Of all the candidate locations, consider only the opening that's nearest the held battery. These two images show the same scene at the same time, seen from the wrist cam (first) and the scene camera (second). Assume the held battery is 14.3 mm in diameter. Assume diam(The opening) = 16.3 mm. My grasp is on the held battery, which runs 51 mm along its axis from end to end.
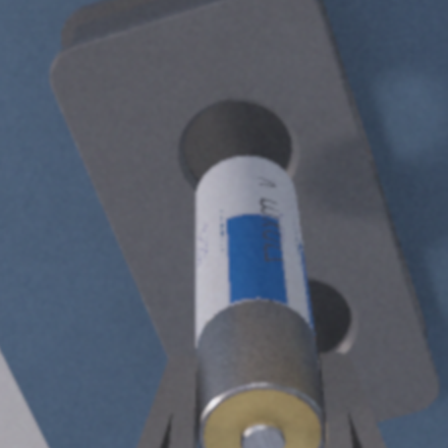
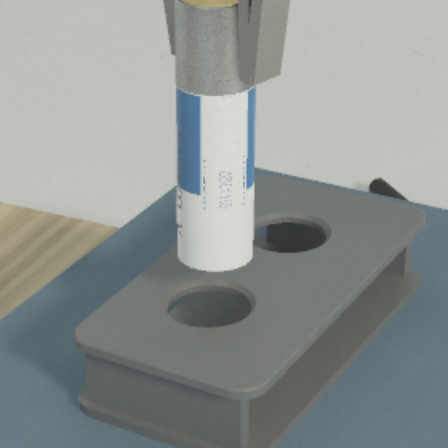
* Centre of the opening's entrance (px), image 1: x=238, y=153
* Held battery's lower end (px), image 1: x=245, y=198
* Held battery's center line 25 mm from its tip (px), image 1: x=253, y=301
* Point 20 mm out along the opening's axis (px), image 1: x=240, y=221
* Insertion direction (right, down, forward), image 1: [0.00, -0.46, 0.89]
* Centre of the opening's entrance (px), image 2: x=208, y=302
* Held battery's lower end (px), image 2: x=215, y=255
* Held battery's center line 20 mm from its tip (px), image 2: x=215, y=157
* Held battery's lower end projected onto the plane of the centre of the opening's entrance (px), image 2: x=215, y=296
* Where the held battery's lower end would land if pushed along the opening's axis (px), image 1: x=244, y=169
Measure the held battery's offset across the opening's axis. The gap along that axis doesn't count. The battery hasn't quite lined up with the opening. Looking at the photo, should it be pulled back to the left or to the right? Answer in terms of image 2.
It should be pulled back to the left.
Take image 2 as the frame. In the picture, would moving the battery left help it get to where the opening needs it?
Yes
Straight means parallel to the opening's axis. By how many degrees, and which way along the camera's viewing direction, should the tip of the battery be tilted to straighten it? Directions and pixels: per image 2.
2° away from the camera
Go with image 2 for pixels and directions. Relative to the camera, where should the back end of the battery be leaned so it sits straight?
Toward the camera
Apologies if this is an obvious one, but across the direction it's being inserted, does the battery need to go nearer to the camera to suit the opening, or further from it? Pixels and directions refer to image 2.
nearer
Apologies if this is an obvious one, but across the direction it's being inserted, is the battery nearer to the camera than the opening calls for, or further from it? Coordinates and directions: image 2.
further
